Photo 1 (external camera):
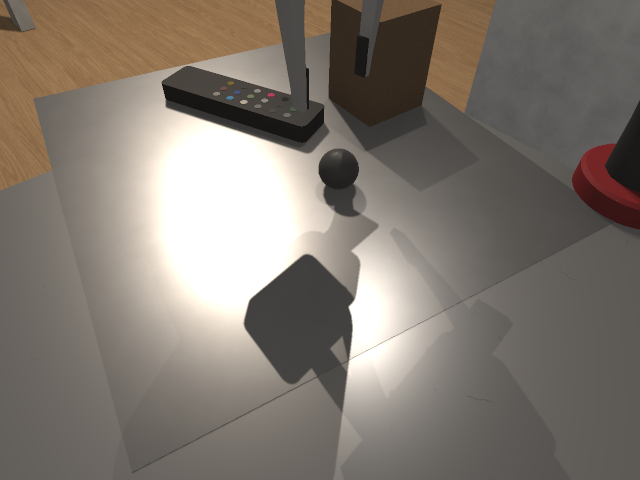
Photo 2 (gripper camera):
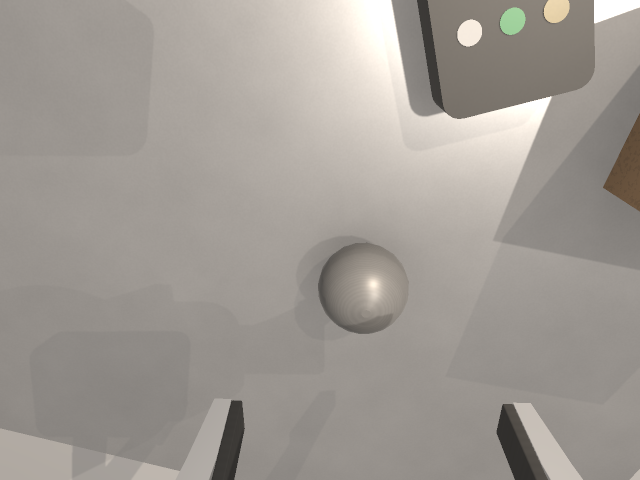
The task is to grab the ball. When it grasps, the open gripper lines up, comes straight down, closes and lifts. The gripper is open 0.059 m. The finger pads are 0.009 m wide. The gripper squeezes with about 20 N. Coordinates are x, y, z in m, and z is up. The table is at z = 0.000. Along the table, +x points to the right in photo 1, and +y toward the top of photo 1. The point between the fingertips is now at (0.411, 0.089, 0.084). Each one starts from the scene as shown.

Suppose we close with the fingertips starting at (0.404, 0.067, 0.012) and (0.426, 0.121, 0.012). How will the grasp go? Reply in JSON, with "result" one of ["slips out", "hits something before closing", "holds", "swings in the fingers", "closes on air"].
{"result": "holds"}

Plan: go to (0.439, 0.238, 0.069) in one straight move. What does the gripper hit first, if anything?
The box

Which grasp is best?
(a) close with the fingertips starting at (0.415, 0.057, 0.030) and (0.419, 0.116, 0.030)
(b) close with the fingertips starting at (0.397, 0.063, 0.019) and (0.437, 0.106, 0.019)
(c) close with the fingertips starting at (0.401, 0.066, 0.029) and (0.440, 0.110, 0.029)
(b)

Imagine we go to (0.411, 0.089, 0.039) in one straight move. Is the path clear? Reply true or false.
true

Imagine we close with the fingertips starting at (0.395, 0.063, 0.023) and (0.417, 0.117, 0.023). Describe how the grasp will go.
It slips out of the fingers as they lift.

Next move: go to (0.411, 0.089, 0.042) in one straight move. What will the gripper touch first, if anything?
Nothing

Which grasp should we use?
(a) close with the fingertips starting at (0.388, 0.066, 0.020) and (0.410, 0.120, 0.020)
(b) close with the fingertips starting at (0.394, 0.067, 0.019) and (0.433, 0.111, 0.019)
(b)

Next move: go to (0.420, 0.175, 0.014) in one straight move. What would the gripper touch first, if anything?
The box
